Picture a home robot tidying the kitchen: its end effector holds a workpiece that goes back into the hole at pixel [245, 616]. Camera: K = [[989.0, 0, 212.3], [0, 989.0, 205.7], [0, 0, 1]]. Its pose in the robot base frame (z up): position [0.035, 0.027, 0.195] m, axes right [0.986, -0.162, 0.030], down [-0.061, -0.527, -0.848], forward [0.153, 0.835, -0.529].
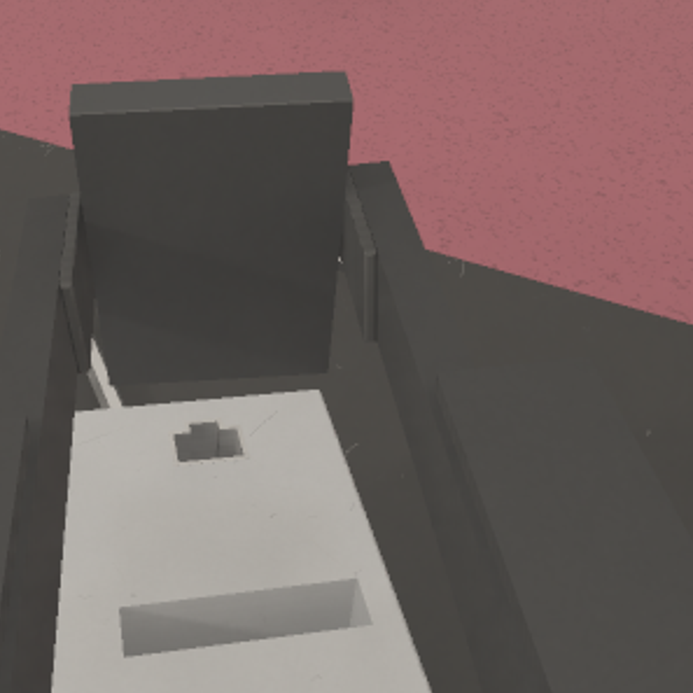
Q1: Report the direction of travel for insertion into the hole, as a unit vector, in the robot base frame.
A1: [0.00, 0.00, -1.00]
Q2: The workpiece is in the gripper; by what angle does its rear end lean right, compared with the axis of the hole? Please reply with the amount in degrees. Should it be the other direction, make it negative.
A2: -2
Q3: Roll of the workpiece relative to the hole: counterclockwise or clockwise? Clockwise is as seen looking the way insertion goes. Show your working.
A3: Across its bottom, its midline runs from (109, 370) to (325, 358)
Matched to the hole, that would run from (110, 379) to (322, 349)
So it's rolled about 6° clockwise
Answer: Clockwise
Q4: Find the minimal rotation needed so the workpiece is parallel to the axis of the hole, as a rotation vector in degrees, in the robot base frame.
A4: [-10, 5, 0]
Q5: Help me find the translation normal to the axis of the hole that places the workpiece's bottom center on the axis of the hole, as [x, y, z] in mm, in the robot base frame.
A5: [-0.3, -32.0, 0.0]
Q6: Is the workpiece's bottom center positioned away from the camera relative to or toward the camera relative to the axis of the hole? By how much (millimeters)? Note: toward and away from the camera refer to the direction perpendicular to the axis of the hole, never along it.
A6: Away, 31.3 mm
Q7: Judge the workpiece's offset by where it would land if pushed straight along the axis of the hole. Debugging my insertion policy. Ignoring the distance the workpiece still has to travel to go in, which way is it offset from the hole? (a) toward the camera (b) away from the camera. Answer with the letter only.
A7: b
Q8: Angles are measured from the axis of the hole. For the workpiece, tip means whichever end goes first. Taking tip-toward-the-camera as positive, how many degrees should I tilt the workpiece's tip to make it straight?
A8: 11 degrees
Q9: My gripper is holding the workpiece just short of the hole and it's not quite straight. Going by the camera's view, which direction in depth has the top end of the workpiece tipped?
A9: Toward the camera
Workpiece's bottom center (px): (217, 364)
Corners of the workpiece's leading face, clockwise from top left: (110, 355), (322, 342), (327, 374), (109, 386)
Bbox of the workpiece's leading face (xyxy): [109, 342, 327, 386]
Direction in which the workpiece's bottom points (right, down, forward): [0.02, 0.73, 0.68]
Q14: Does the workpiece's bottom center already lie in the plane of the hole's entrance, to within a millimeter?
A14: No
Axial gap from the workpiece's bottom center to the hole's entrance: 23.2 mm
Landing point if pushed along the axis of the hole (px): (213, 462)
